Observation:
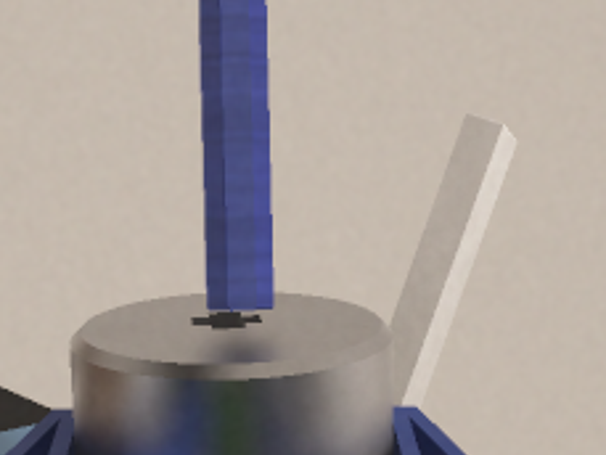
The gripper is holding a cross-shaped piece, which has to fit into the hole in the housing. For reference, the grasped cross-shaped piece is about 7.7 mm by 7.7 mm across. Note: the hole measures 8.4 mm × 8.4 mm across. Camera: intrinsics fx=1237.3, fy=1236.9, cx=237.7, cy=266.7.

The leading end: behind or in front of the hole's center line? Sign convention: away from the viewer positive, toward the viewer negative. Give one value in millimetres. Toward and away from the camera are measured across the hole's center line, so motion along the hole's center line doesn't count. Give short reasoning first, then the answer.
Leading end at [239, 309], hole at [226, 320]
Gap along the axis ≈ 2.4 mm
Pushed straight in, it lands at [240, 329]
Its miss has a component of 9.6 px toward the viewer
Scale that way ≈ 2.01 px/mm
Offset = 9.6 / 2.01 = 4.8 mm
So: -4.8

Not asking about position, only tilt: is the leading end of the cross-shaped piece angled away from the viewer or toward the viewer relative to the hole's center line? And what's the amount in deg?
9° toward

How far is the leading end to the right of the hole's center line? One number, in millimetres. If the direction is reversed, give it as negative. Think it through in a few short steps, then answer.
Leading end at [239, 309], hole at [226, 320]
Gap along the axis ≈ 2.4 mm
Pushed straight in, it lands at [240, 329]
Its miss has a component of 13.8 px to the right
Scale that way ≈ 8.46 px/mm
Offset = 13.8 / 8.46 = 1.6 mm
So: 1.6

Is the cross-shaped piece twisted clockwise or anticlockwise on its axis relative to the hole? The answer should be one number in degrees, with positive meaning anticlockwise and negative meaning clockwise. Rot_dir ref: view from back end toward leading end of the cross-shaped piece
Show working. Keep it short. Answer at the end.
Across its leading end, its midline runs from [207, 310] to [272, 308]
Matched to the hole, that would run from [206, 310] to [272, 308]
So it's rolled about 0°
So: 0

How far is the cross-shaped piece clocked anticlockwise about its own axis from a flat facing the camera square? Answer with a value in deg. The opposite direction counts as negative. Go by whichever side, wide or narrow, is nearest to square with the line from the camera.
4

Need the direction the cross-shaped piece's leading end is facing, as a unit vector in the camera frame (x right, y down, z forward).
[0.03, 1.00, 0.03]

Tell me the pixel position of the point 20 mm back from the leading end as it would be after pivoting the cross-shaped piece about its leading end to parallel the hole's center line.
[235, 136]
